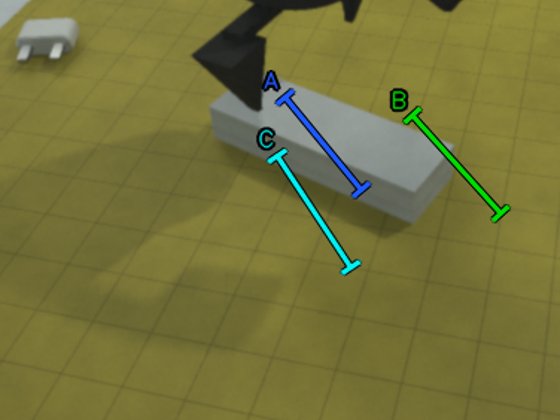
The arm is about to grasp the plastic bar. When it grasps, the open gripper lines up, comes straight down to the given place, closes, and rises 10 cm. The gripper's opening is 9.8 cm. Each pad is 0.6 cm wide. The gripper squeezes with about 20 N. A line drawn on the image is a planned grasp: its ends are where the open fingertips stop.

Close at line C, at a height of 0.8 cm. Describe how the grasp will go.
A finger hits the plastic bar on the way in.
